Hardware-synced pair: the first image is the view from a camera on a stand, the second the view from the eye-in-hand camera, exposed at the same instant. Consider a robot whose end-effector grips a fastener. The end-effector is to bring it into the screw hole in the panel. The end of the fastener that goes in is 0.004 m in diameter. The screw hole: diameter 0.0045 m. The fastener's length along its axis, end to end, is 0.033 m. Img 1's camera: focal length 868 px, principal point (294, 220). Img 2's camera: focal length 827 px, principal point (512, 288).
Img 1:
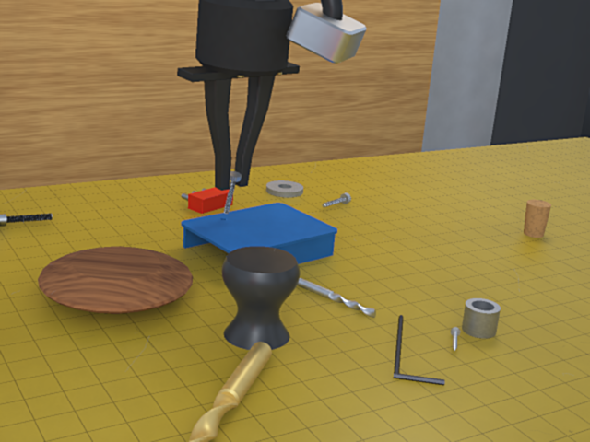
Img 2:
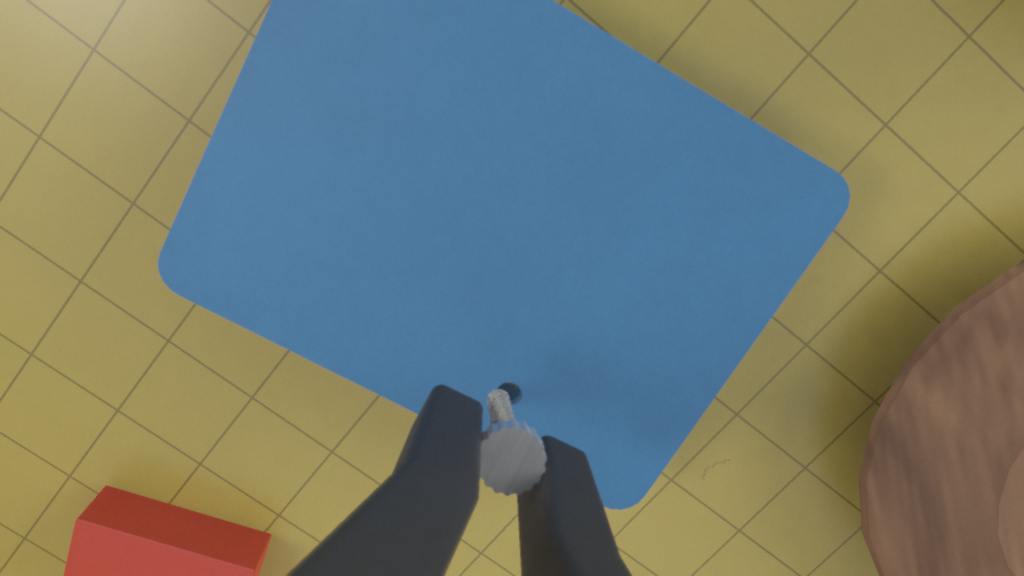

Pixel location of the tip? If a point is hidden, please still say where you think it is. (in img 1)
(226, 212)
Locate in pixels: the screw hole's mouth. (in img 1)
(223, 219)
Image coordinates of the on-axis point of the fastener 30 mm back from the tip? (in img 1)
(234, 178)
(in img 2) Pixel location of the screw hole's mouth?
(508, 394)
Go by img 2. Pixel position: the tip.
(498, 399)
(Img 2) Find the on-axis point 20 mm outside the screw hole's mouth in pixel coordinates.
(507, 450)
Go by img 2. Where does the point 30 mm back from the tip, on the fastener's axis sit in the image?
(509, 453)
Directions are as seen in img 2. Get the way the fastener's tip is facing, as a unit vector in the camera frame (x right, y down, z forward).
[-0.07, -0.12, 0.99]
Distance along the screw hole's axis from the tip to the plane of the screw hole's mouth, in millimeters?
4.8 mm
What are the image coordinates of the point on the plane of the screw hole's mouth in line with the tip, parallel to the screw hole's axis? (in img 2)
(498, 387)
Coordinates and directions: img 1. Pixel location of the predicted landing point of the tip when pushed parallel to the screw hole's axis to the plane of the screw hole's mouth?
(225, 218)
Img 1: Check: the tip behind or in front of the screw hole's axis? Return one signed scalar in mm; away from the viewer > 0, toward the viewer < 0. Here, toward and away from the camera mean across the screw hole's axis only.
1.0
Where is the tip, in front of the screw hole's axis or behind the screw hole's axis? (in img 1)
Behind
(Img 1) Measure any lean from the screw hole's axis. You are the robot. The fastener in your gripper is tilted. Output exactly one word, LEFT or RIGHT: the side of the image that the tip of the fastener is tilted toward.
LEFT
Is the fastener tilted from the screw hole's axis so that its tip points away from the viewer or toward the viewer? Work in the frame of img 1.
Away
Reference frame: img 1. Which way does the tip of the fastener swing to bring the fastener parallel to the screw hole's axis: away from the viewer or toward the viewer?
Toward
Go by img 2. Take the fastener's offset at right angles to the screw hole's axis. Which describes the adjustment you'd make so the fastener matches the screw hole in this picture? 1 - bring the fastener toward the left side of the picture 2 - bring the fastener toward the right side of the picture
2
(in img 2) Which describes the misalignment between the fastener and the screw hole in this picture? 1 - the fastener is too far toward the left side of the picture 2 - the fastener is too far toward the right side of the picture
1
